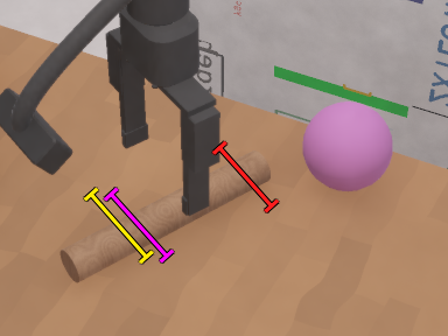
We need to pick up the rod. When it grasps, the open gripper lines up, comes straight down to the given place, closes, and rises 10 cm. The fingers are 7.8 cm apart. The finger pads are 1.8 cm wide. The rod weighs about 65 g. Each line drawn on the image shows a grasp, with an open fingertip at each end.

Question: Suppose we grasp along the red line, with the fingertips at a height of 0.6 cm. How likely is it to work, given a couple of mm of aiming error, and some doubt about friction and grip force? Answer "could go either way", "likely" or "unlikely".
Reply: likely
